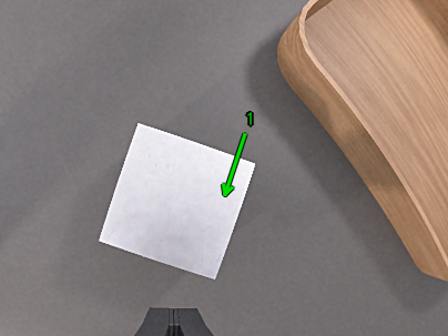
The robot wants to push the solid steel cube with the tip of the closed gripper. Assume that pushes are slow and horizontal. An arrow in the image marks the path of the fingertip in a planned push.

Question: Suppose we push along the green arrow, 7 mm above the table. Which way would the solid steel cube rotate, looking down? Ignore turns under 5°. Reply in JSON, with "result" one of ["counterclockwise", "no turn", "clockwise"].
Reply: {"result": "clockwise"}
